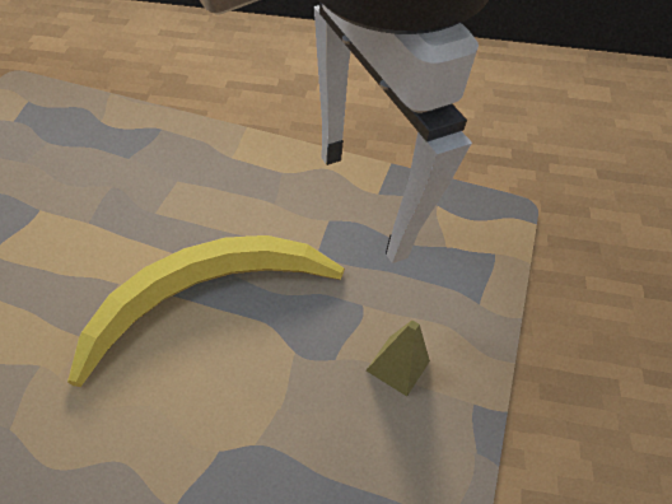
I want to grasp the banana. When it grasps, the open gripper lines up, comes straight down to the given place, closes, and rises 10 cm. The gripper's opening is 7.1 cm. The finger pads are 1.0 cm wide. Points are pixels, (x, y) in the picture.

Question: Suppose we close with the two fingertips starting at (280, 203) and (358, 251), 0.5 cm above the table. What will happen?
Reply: The fingers miss it, and close on air.
